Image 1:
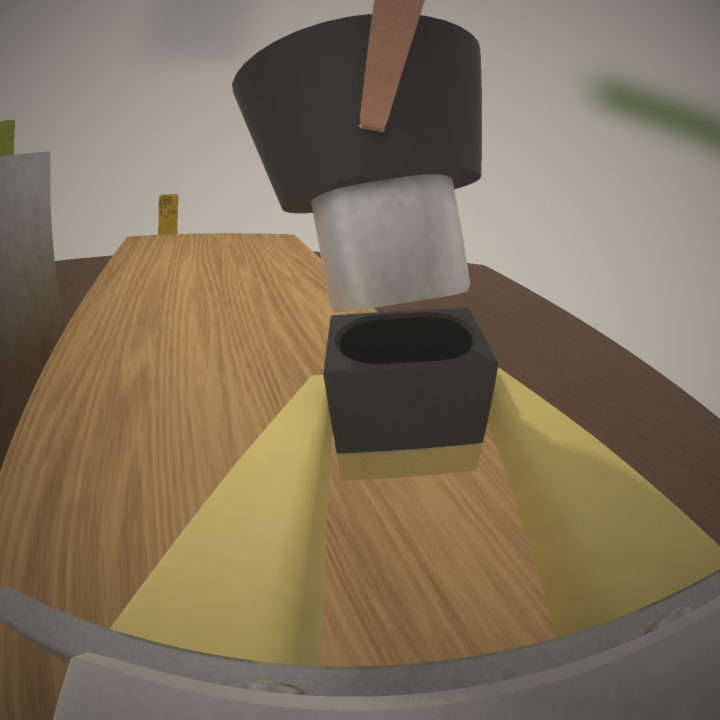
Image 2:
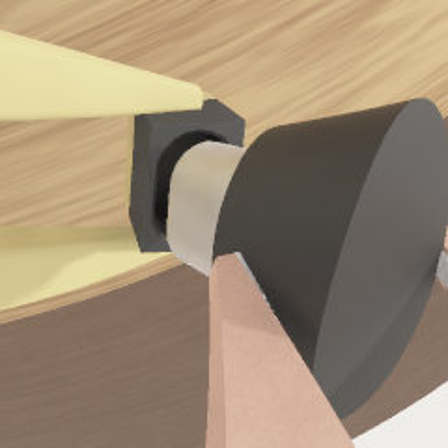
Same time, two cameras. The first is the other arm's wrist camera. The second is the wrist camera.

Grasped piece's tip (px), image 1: (400, 300)
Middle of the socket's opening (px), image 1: (406, 335)
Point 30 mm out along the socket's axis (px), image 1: (404, 204)
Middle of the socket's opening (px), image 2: (194, 190)
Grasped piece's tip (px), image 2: (198, 201)
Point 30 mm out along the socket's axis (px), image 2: (230, 245)
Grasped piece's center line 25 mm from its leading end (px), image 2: (271, 230)
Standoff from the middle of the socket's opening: 9.8 mm
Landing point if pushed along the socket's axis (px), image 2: (188, 186)
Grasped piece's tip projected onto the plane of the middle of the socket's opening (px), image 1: (401, 339)

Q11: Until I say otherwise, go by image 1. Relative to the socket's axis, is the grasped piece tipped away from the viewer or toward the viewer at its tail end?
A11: Away

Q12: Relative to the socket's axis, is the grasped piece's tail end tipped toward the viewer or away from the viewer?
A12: Away

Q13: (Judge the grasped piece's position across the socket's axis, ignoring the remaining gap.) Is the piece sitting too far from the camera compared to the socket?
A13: No

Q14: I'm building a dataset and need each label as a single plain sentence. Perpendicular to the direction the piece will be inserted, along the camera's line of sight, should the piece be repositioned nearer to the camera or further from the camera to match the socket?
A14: It should be repositioned further from the camera.

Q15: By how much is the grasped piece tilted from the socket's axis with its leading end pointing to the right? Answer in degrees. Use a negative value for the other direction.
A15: 8

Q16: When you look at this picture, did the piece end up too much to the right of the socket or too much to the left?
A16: left

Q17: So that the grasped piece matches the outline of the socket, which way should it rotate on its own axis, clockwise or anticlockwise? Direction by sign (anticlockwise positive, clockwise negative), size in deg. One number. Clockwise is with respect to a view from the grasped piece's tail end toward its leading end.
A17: 2

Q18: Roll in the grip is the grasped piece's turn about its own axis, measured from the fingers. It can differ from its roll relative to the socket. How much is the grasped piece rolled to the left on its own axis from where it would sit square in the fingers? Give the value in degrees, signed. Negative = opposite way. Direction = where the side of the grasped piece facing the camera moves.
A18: 1
